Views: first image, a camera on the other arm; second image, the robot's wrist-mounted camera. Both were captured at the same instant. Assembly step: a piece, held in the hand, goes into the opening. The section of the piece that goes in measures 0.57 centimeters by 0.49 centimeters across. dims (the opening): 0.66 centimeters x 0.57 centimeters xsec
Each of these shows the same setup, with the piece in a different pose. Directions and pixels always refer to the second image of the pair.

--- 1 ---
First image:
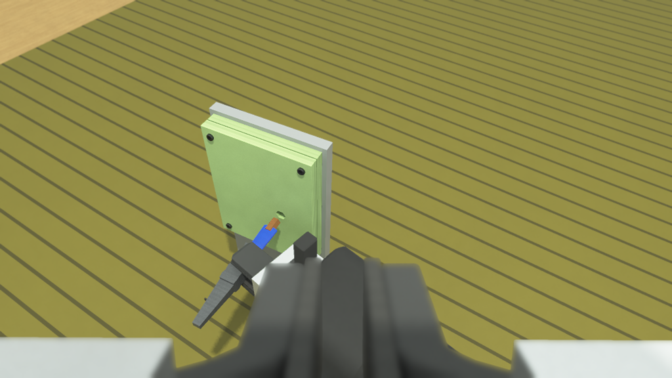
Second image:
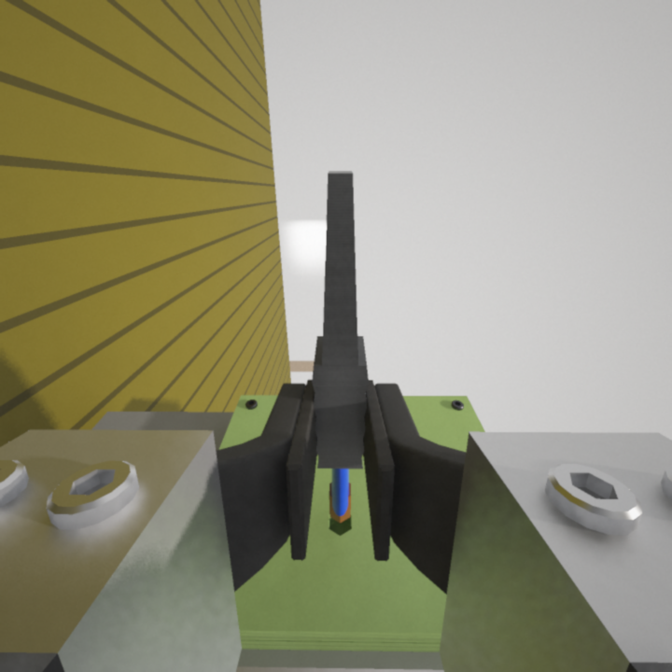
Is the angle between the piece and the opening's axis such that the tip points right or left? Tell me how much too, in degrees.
0°
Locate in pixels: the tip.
[340, 511]
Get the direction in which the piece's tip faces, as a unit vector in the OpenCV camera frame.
[0.01, 0.85, 0.52]

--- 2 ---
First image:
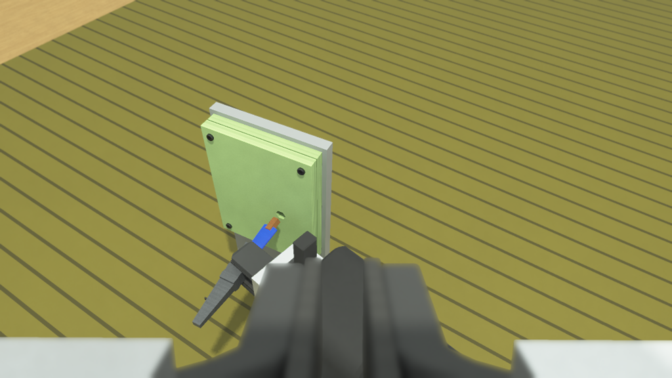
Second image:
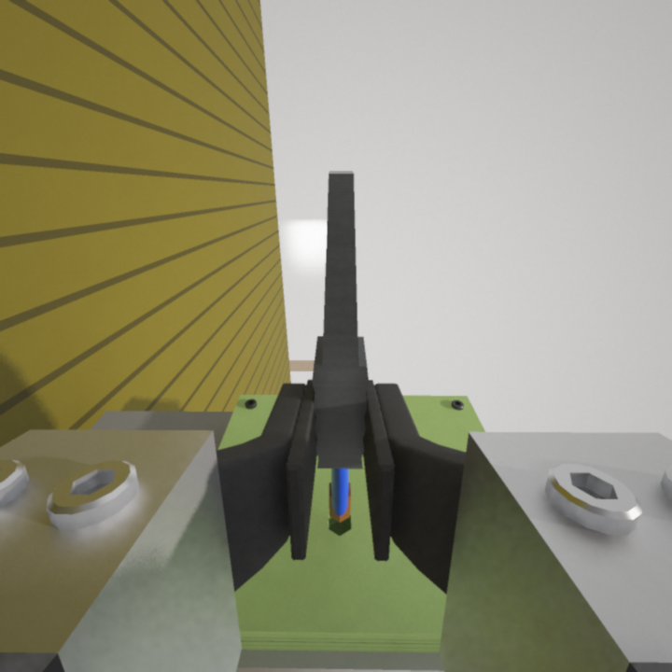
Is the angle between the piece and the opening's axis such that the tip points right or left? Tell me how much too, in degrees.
0°
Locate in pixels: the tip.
[339, 511]
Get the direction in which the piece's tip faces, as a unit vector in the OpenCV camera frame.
[0.00, 0.85, 0.53]

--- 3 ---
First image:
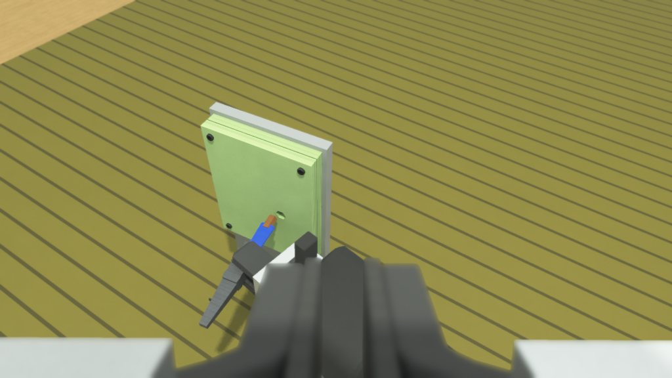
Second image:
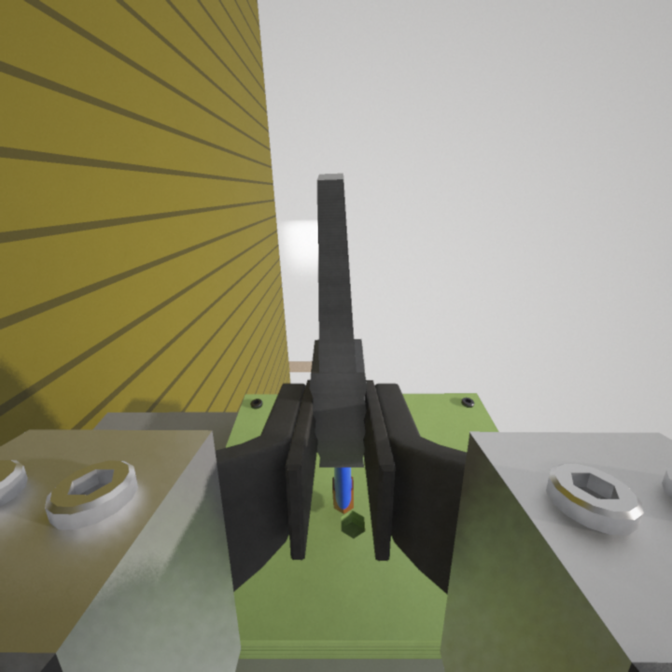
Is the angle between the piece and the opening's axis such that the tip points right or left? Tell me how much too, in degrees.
Right, 1°
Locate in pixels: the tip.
[343, 502]
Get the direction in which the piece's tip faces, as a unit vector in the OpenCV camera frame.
[0.03, 0.81, 0.58]

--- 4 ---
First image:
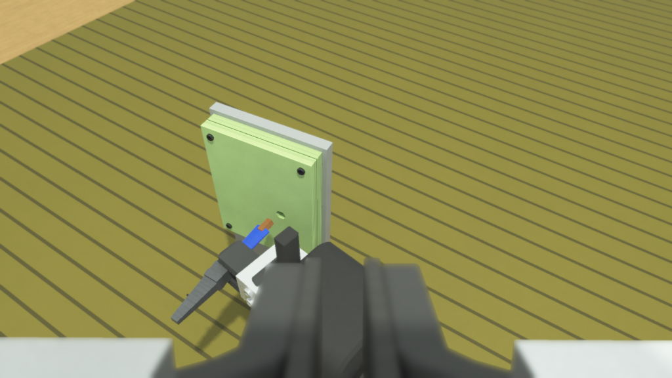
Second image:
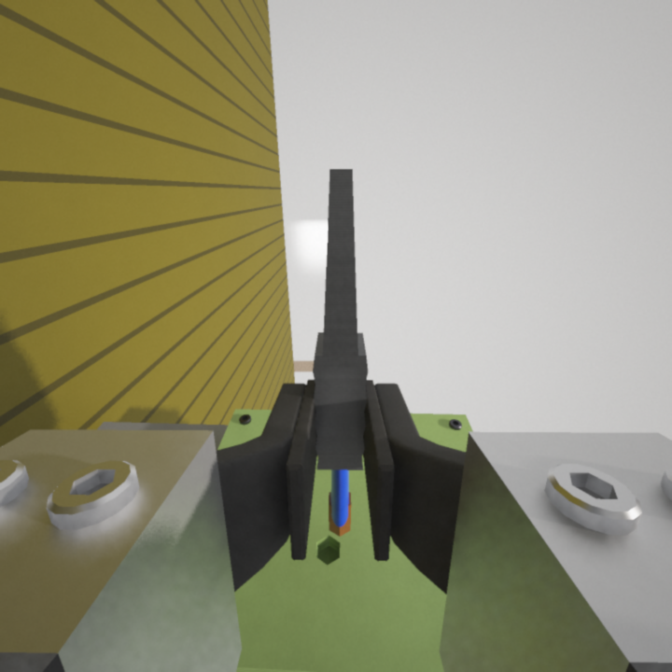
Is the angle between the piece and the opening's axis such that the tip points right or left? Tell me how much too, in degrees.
0°
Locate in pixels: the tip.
[339, 524]
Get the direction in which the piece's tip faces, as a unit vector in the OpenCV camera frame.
[0.00, 0.90, 0.43]

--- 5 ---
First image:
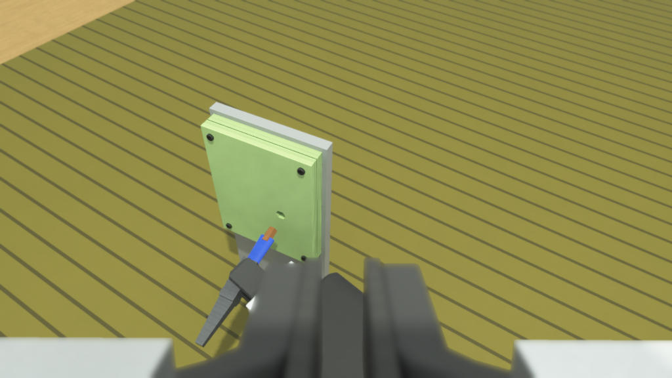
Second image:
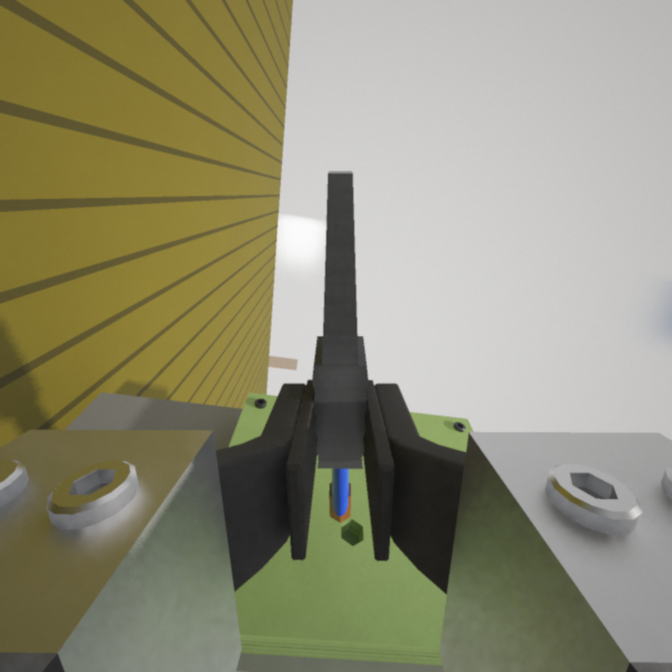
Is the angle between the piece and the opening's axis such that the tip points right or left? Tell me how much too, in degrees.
Right, 8°
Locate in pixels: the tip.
[340, 511]
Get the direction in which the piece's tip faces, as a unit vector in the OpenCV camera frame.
[0.01, 0.85, 0.52]

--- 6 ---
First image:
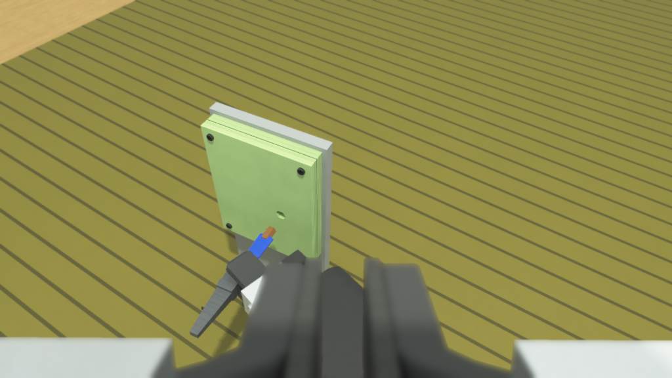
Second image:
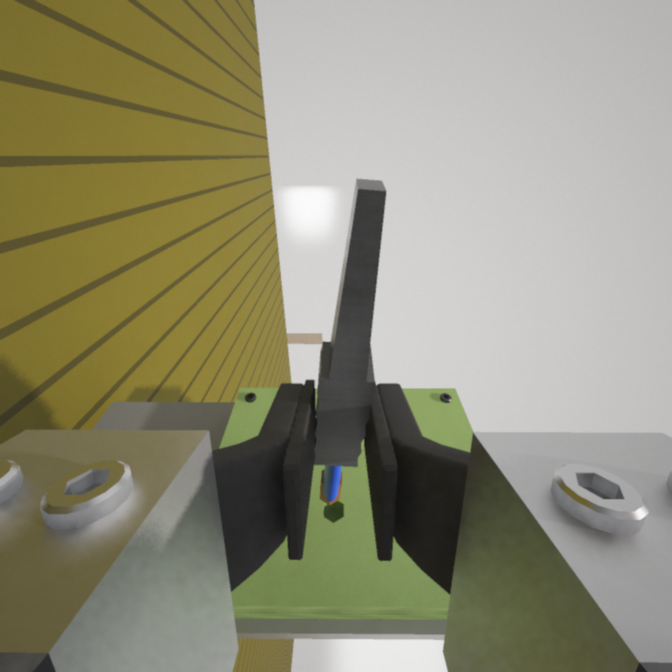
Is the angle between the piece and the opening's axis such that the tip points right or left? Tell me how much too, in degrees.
Left, 4°
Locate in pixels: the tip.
[329, 493]
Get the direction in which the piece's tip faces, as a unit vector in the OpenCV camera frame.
[-0.07, 0.77, 0.64]
